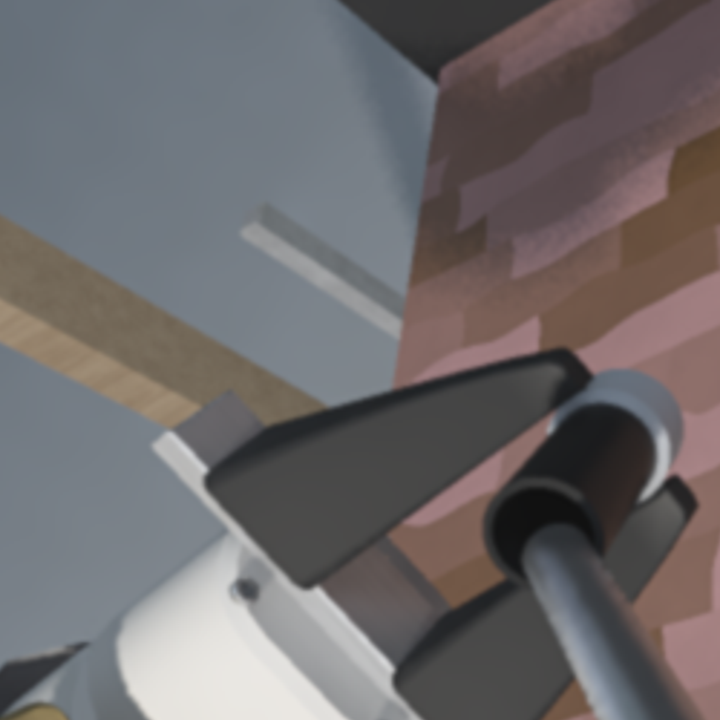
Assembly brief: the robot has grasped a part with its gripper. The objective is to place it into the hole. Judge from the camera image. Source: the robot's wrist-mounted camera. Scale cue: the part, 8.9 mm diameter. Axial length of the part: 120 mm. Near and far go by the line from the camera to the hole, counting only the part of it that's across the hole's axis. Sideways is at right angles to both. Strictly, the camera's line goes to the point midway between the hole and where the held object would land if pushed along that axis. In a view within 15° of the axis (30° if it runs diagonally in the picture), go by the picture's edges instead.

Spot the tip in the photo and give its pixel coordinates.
(557, 556)
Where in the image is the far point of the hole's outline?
(515, 574)
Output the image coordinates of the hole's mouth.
(543, 536)
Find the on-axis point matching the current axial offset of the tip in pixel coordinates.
(537, 543)
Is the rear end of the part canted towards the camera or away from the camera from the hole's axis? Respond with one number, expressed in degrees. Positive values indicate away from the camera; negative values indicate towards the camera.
-21
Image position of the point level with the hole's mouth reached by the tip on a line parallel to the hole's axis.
(562, 549)
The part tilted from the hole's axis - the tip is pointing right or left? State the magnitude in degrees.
Left, 19°
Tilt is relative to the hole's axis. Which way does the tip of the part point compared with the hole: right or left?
Left
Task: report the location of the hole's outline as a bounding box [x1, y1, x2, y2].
[491, 486, 594, 584]
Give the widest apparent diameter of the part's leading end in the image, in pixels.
70 px
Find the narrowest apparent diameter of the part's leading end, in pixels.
63 px
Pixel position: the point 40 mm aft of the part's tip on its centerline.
(628, 682)
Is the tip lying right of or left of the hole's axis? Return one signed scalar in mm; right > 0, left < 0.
3.1
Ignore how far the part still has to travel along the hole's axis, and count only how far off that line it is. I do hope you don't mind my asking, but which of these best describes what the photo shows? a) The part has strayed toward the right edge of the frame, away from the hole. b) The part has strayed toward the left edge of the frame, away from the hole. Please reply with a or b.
a
